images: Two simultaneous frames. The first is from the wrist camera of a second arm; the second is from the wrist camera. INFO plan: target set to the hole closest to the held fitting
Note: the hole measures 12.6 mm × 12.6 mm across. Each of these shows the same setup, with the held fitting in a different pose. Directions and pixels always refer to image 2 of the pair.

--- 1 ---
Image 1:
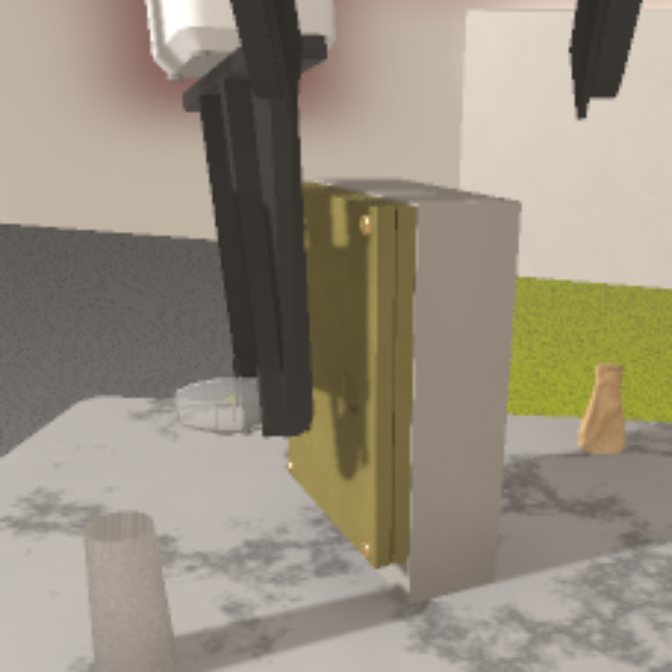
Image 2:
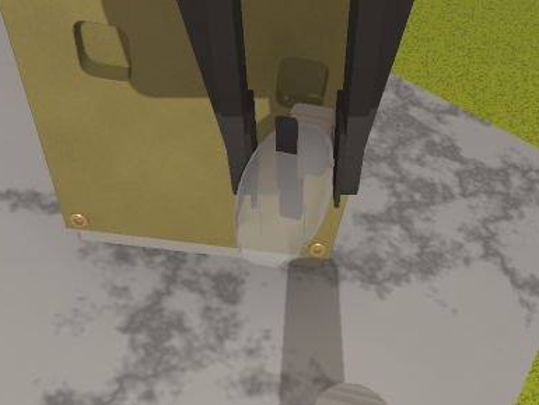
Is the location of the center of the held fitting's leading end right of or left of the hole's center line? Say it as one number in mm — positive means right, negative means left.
3.0

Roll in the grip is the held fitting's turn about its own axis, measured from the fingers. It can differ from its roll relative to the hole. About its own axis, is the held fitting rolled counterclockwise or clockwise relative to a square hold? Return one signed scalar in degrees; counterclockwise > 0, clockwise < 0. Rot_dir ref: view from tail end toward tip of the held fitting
0

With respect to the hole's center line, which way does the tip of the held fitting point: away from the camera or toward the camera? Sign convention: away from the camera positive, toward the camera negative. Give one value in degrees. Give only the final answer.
3

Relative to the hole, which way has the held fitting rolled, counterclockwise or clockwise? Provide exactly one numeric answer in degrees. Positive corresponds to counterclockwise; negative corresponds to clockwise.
9

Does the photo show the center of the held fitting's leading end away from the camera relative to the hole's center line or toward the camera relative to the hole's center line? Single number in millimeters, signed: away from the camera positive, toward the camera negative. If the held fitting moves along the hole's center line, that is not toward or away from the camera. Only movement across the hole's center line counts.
0.7

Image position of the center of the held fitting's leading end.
(314, 127)

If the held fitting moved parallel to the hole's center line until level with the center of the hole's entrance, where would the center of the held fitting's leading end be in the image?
(313, 88)

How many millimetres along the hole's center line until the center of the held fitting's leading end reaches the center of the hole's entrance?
16.0 mm

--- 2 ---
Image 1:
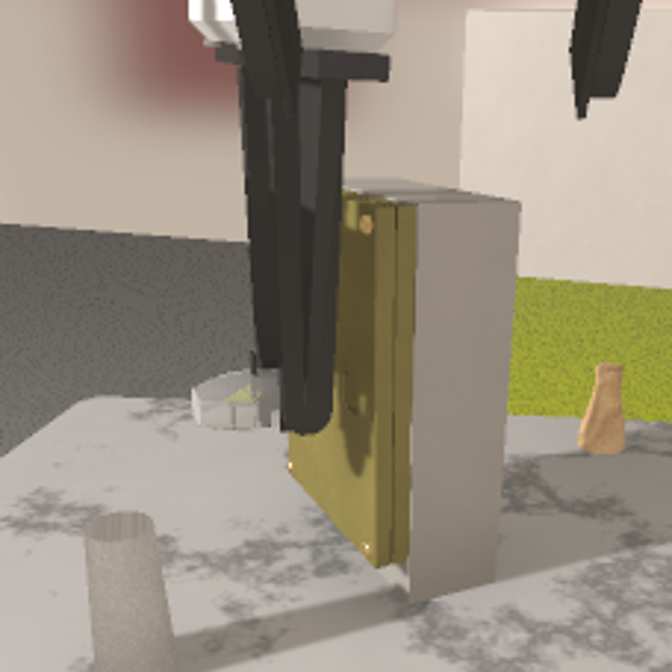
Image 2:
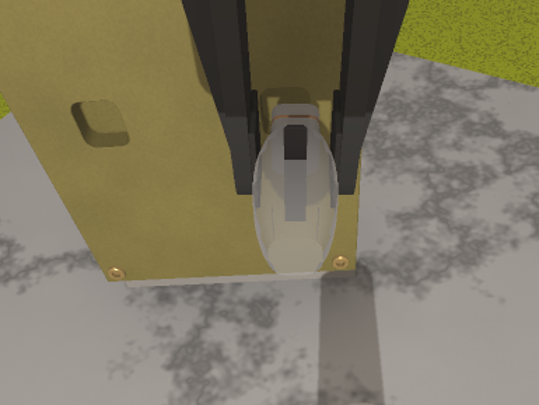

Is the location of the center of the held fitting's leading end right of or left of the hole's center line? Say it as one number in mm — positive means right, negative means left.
2.6

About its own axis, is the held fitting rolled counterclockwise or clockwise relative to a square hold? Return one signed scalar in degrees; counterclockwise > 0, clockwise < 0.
0

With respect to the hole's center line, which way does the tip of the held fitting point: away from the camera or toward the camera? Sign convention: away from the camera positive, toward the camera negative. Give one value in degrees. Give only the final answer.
0

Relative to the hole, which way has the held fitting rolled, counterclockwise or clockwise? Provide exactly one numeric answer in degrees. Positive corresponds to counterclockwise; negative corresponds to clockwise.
-4

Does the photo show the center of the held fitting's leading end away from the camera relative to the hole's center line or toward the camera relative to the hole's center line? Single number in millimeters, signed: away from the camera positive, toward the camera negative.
-3.8

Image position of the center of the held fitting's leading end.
(295, 125)

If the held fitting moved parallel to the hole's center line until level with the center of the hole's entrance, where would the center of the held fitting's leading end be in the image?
(295, 98)

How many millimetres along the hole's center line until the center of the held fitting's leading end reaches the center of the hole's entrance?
10.9 mm
